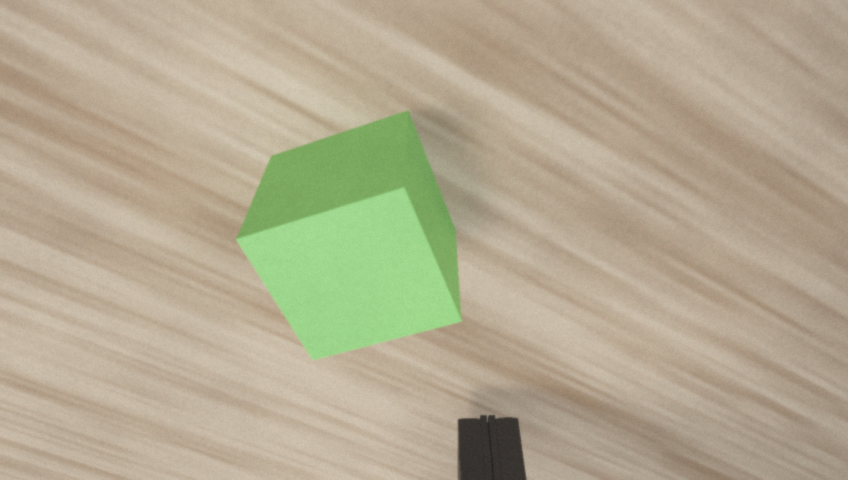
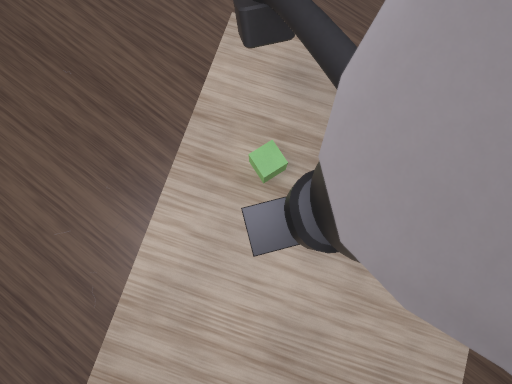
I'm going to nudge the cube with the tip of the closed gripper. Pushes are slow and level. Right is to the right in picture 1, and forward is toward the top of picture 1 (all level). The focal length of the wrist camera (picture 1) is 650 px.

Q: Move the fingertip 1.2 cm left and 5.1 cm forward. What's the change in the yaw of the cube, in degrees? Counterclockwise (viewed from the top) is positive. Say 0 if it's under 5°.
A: 25

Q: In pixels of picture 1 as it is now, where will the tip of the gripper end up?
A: (428, 247)

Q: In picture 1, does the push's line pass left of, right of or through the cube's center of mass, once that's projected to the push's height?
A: Right of it
